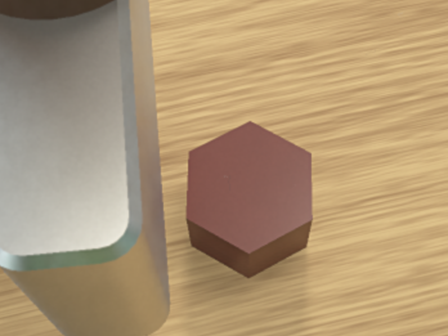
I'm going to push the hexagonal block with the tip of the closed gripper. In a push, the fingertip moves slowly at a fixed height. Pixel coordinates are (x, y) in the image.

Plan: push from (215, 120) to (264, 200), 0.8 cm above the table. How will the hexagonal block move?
It slides, and turns clockwise by about 30° (seen from above).
